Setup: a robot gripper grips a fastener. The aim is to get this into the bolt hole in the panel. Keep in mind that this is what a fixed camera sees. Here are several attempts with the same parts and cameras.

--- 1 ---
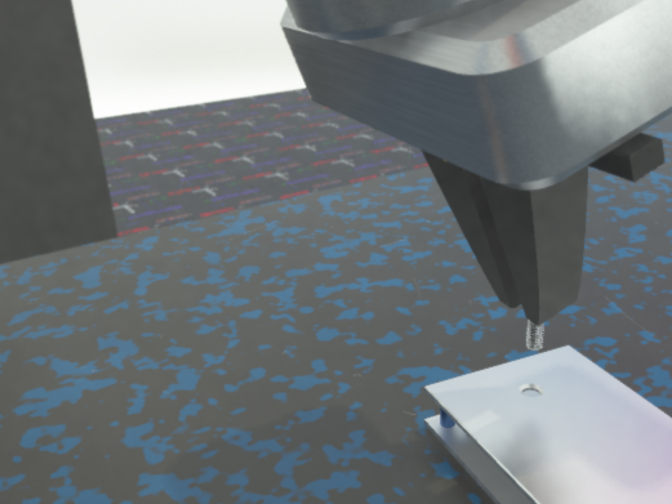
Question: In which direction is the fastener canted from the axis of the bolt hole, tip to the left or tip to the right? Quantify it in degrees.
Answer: 0.0°

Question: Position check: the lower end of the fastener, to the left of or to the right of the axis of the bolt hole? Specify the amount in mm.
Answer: 0.0 mm

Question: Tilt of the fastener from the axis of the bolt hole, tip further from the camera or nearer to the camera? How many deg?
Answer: 0.0°

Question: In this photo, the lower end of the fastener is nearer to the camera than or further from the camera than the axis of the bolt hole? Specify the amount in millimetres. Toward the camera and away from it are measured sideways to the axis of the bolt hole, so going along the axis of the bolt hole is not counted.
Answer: 0.0 mm

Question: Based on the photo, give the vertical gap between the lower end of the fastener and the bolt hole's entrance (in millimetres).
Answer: 15.7

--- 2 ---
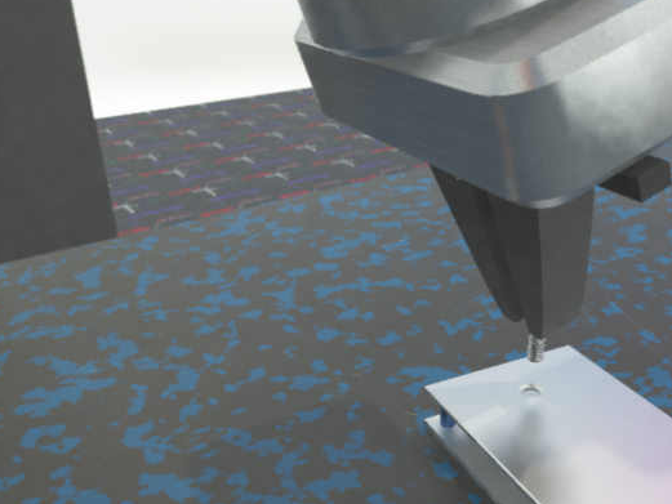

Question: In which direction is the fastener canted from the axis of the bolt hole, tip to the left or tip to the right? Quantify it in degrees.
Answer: 1.5° left

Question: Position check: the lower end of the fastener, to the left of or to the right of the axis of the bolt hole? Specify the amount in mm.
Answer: 0.5 mm right

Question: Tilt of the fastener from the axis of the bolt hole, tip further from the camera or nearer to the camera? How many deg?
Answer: 0.5° further

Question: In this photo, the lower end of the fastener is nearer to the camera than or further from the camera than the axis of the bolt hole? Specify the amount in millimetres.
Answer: 1.5 mm further

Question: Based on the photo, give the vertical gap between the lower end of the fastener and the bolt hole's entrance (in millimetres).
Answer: 10.2

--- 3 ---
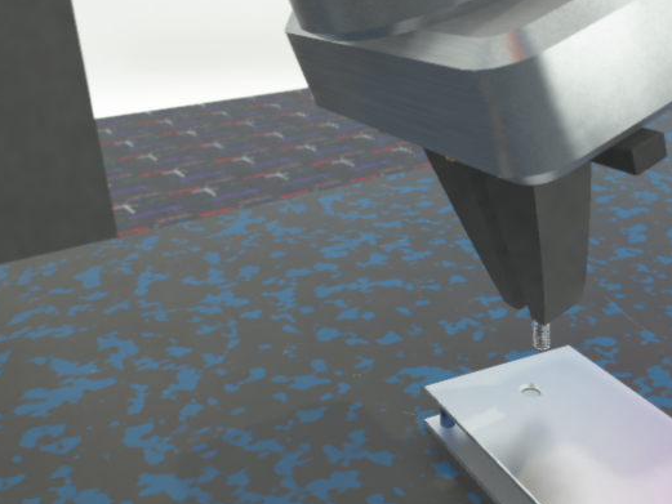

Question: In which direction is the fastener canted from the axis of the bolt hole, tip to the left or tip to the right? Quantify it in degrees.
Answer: 3.1° right

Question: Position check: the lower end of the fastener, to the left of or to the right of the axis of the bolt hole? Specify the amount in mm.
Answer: 2.2 mm right

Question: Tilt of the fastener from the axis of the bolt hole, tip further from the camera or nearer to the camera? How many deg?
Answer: 3.0° further

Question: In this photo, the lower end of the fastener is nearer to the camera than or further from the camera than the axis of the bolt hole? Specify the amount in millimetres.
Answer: 1.9 mm further

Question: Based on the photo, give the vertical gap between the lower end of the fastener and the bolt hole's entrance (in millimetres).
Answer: 15.0

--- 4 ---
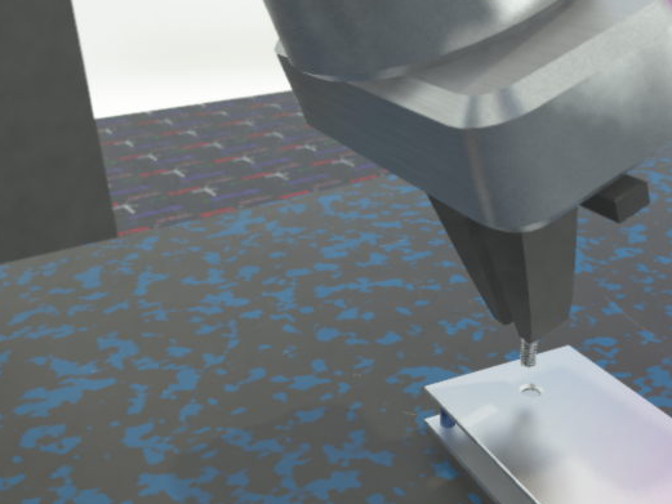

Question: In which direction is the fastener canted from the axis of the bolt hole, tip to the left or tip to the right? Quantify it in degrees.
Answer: 0.0°

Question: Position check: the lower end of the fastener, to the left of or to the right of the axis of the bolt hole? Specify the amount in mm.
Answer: 1.5 mm left

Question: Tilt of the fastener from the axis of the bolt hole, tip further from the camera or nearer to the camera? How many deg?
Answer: 4.0° nearer

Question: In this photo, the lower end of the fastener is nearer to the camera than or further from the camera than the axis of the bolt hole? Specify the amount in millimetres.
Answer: 0.1 mm further

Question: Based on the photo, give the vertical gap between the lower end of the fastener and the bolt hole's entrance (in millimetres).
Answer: 9.2

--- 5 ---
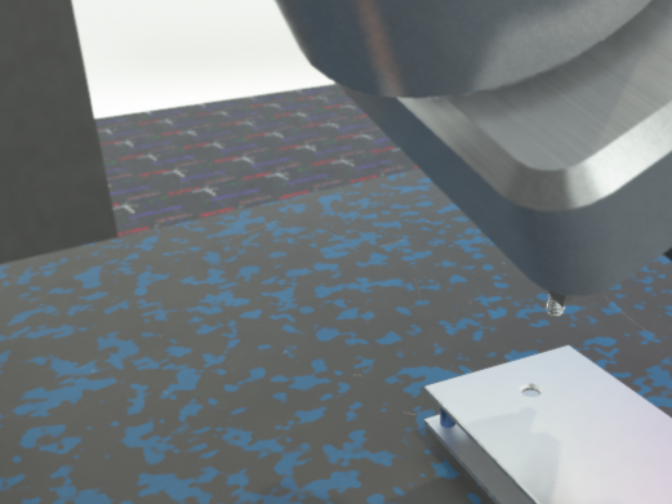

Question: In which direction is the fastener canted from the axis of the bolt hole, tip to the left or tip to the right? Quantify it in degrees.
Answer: 3.5° left

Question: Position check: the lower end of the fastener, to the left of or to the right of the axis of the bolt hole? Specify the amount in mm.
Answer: 5.2 mm right

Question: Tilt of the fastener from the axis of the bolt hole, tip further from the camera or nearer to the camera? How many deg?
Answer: 18.7° further

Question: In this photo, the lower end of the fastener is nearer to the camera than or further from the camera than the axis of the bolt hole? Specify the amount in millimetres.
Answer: 2.2 mm nearer

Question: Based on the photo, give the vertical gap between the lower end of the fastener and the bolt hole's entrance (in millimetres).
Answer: 29.4

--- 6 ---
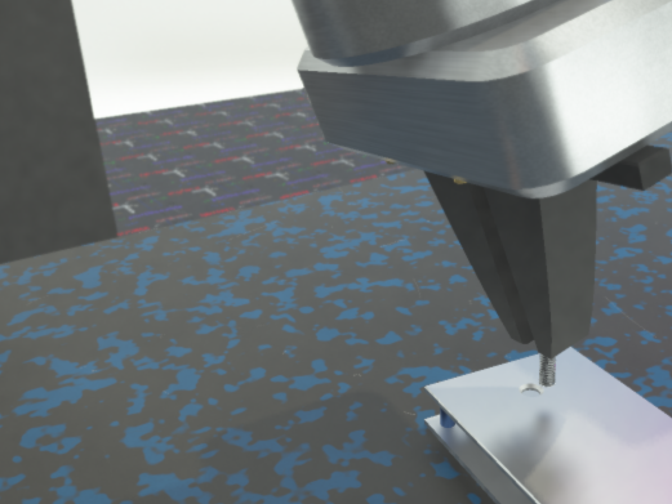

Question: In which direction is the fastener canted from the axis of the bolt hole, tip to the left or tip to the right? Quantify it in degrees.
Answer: 1.7° right

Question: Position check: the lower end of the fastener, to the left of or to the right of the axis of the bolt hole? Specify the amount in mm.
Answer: 4.5 mm right

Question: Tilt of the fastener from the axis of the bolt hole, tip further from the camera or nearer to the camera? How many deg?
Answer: 6.9° nearer

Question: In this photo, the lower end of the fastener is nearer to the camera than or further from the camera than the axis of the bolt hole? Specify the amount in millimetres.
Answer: 5.5 mm nearer

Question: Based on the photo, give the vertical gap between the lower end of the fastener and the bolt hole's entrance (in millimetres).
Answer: 6.2

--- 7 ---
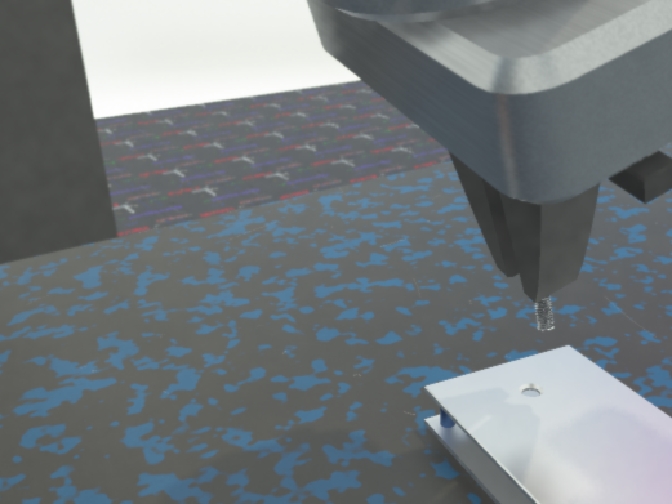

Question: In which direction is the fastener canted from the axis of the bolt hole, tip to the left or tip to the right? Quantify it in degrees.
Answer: 10.8° right

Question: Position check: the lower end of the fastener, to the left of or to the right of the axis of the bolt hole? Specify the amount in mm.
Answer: 3.0 mm right

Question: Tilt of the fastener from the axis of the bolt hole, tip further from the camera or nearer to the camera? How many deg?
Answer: 14.8° nearer

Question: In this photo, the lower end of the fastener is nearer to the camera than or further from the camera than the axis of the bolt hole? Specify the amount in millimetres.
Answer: 3.3 mm nearer

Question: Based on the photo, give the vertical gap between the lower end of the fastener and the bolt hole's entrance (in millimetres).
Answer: 23.8

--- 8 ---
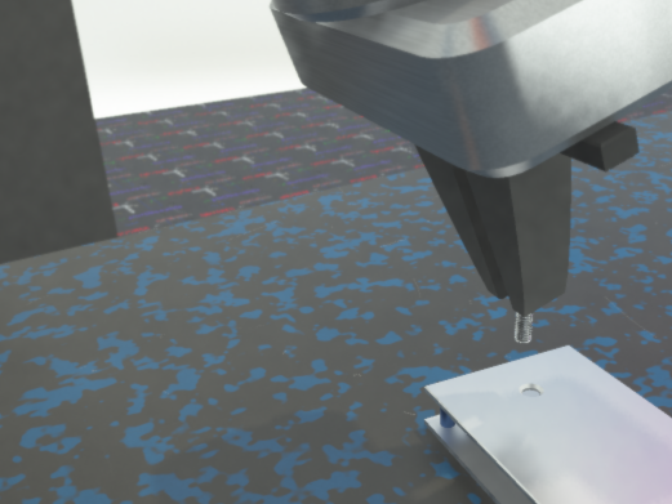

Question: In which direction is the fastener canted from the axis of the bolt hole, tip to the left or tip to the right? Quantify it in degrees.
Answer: 0.5° left

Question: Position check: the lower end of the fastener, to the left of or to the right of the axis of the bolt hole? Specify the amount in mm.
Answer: 3.5 mm left

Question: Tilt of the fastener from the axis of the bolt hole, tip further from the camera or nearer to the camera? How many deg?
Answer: 1.8° nearer

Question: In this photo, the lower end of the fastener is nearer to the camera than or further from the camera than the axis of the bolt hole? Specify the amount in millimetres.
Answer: 3.0 mm nearer

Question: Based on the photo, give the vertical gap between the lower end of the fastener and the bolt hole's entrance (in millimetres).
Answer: 19.4
